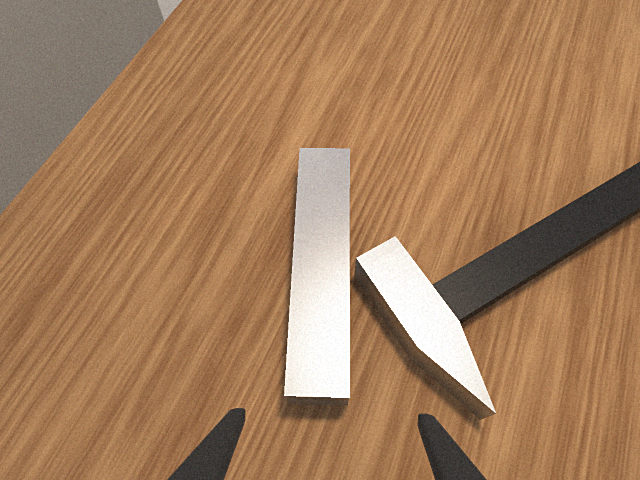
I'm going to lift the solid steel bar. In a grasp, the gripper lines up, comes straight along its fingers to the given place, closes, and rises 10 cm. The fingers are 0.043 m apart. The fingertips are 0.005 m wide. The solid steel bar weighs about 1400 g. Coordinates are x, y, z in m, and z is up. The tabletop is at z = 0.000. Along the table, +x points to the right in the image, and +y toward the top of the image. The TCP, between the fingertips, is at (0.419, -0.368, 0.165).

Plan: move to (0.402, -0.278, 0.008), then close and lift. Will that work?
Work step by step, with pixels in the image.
Open fingertips: (269, 294) and (336, 296)
Their height above the table: 0.008 m
Way in: a finger hits the solid steel bar at (337, 311).
Answer: No.

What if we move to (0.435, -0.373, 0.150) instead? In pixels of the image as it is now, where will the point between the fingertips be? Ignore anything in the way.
(391, 443)

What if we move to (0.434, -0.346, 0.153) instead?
(380, 342)
